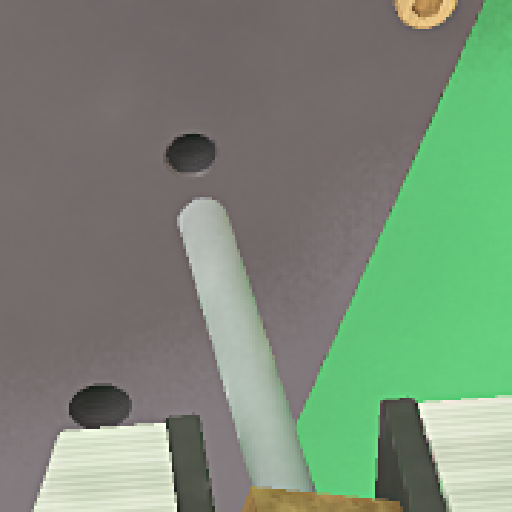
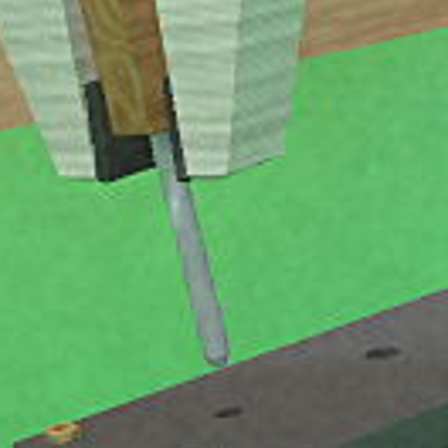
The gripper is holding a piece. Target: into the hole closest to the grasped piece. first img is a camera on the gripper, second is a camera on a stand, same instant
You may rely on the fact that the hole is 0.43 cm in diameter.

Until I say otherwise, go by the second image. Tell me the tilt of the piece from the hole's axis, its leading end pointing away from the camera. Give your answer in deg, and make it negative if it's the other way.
0
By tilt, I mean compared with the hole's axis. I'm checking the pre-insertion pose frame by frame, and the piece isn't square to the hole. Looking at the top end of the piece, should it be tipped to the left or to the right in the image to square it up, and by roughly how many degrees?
To the right, about 5°
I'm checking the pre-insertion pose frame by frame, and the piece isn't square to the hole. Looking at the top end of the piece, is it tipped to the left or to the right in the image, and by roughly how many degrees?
To the left, about 5°
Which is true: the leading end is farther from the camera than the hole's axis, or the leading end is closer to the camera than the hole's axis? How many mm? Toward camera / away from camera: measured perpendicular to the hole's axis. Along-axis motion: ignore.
closer, 1 mm
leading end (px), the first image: (197, 201)
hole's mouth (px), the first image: (191, 156)
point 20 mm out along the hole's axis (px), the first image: (221, 320)
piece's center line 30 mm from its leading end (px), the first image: (277, 466)
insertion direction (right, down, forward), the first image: [-0.07, -0.52, 0.85]
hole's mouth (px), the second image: (228, 411)
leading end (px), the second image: (220, 370)
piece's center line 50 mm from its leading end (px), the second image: (139, 38)
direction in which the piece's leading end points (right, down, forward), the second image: [0.23, 0.96, 0.14]
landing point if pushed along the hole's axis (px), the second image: (227, 413)
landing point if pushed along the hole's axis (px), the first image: (188, 151)
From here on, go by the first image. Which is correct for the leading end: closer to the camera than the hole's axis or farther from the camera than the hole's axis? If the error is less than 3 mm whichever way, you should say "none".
none
